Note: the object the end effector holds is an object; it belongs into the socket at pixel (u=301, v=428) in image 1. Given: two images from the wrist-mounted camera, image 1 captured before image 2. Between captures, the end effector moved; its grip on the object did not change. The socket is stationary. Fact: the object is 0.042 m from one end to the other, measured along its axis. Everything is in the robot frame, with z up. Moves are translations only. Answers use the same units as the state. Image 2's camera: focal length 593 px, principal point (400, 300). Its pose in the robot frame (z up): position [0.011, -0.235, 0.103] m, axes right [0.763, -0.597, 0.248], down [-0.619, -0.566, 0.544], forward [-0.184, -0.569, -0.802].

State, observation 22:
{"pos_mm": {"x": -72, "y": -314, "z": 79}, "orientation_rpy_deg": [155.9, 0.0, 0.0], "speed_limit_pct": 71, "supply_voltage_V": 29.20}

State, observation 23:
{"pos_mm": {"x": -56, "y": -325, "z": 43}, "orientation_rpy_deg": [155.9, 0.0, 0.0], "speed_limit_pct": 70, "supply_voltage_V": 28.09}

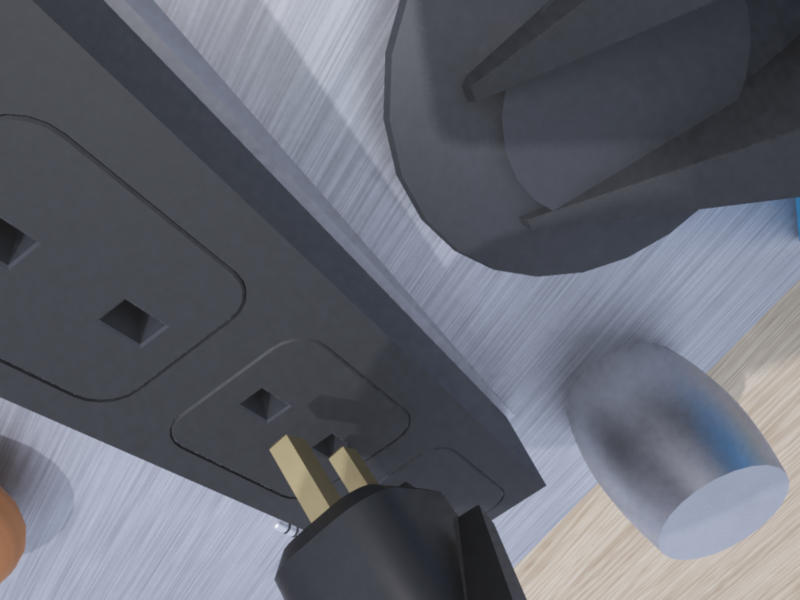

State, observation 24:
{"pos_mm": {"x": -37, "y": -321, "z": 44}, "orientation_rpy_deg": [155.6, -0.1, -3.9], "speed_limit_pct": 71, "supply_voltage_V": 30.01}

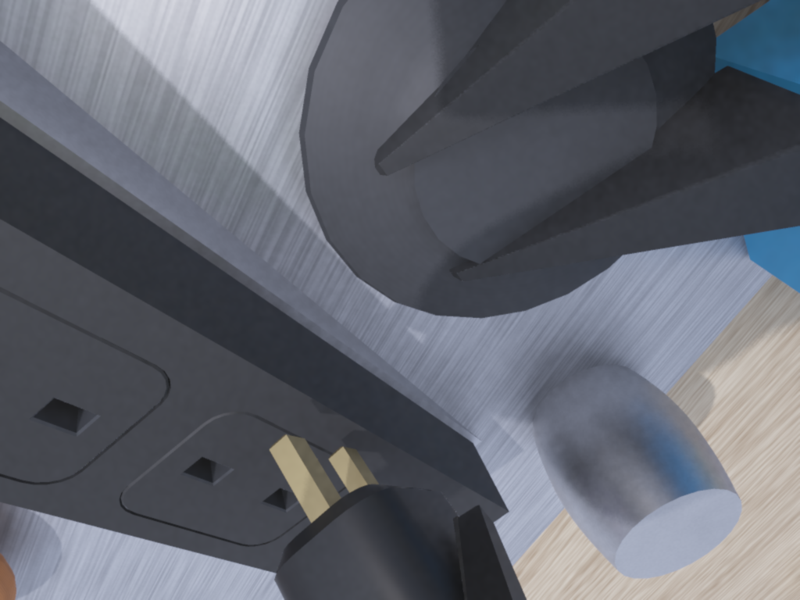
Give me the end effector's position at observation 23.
{"x": -56, "y": -325, "z": 43}
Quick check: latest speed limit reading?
71%
